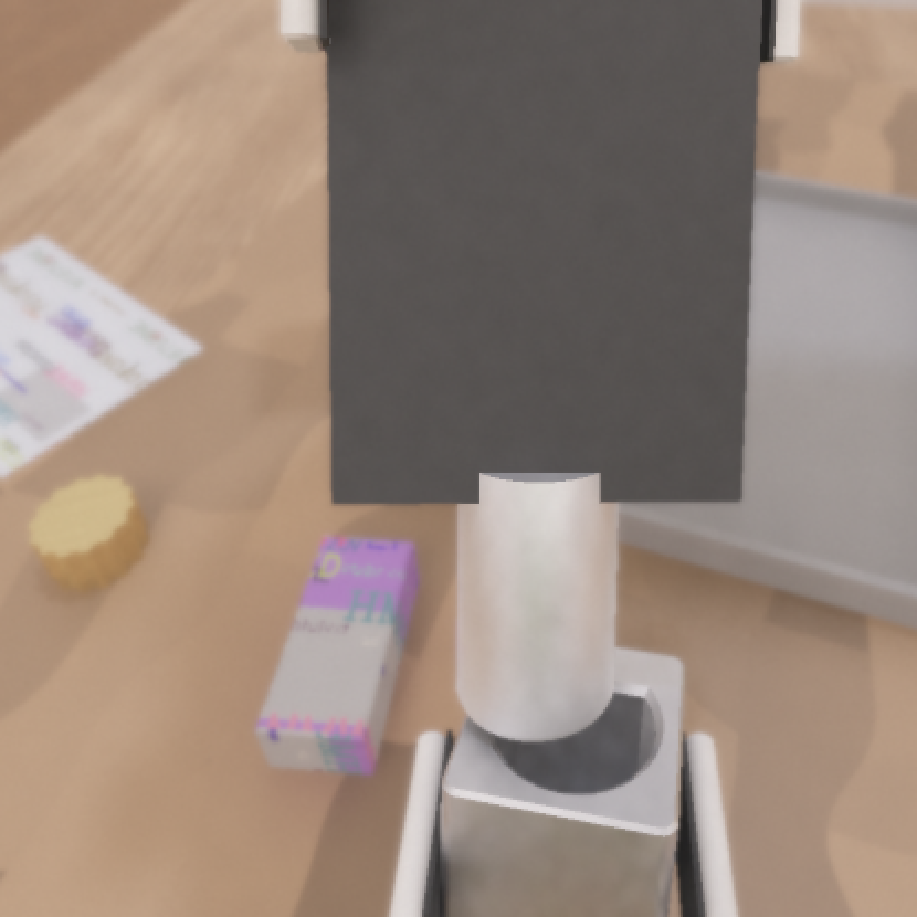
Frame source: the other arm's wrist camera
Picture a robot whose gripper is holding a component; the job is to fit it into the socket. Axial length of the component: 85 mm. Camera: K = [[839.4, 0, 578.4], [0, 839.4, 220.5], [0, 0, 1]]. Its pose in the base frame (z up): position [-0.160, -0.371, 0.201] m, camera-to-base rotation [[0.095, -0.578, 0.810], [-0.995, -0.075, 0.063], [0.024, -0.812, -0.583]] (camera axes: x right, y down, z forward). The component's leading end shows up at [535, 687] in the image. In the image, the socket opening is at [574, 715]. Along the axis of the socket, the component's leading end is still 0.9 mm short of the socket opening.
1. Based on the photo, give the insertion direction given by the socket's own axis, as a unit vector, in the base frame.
[-0.38, 0.00, -0.92]
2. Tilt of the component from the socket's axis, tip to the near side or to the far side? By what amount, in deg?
Near side, 7 degrees
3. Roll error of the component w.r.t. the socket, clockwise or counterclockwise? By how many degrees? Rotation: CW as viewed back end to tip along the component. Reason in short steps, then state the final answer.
Across its tip, its midline runs from [460, 689] to [609, 686]
Matched to the socket, that would run from [463, 679] to [609, 696]
So it's rolled about 12° counterclockwise
Answer: Counterclockwise, 12 degrees
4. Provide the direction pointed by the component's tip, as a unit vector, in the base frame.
[-0.49, -0.05, -0.87]
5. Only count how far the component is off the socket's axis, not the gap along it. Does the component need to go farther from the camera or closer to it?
Closer to the camera, by 2.3 mm.
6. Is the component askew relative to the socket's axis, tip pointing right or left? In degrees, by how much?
Right, 2 degrees
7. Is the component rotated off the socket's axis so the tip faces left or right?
Right
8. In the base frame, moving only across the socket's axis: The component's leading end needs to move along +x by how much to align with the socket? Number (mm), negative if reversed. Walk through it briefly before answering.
Move right ≈ 4.2 mm, along [0.05, -1.00, -0.02]
Move to the far side ≈ -2.3 mm, along [0.92, 0.06, -0.38]
x: 4.2 × 0.05 + -2.3 × 0.92 = -1.9 mm
Answer: -1.9
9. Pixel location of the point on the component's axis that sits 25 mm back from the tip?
[539, 453]
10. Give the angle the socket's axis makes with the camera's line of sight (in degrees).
46 degrees
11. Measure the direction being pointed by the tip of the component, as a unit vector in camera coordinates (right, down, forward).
[-0.02, 0.99, 0.10]
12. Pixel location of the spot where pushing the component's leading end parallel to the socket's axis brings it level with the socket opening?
[535, 695]
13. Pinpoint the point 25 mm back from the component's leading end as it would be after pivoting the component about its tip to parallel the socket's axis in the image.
[547, 468]
